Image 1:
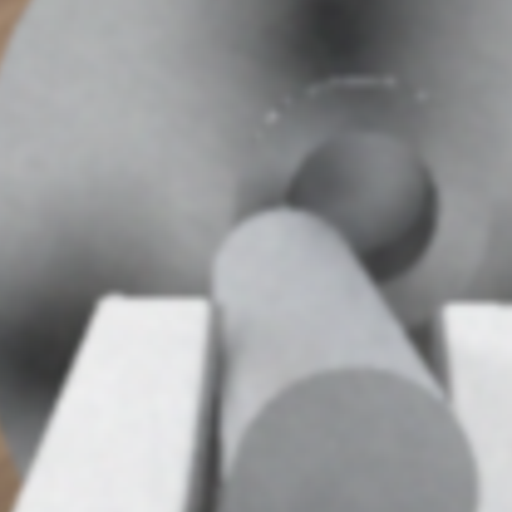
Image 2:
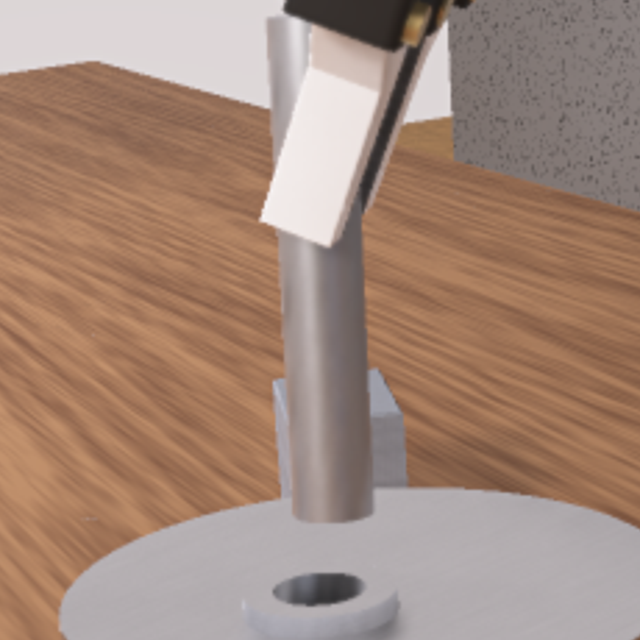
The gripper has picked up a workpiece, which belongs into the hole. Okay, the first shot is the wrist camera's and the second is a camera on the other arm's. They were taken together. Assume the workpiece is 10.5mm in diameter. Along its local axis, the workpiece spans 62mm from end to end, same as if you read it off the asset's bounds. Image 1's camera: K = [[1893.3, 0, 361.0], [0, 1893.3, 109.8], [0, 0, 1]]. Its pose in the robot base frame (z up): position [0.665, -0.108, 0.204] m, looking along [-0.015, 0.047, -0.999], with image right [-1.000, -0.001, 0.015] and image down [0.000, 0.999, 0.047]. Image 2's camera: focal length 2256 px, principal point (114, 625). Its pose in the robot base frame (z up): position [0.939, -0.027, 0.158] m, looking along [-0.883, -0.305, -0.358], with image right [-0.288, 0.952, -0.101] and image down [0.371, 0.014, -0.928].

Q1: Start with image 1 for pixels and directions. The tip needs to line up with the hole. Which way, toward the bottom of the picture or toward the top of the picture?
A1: Up

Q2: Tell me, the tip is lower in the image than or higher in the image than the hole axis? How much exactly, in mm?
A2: Lower, 4.0 mm
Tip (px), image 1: (284, 280)
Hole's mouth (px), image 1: (362, 209)
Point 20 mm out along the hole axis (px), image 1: (366, 237)
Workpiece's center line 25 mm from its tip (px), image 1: (303, 338)
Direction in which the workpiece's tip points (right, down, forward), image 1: [-0.09, -0.05, 0.99]
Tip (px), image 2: (333, 513)
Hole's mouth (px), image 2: (319, 589)
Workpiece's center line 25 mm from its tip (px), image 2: (324, 320)
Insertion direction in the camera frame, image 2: [0.10, 0.93, 0.36]
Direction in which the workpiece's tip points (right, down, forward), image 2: [0.08, 0.95, 0.29]
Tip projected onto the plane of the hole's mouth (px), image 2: (340, 605)
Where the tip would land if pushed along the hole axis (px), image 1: (288, 259)

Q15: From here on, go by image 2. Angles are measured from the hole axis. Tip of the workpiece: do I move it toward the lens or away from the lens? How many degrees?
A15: Away from the lens, 4°
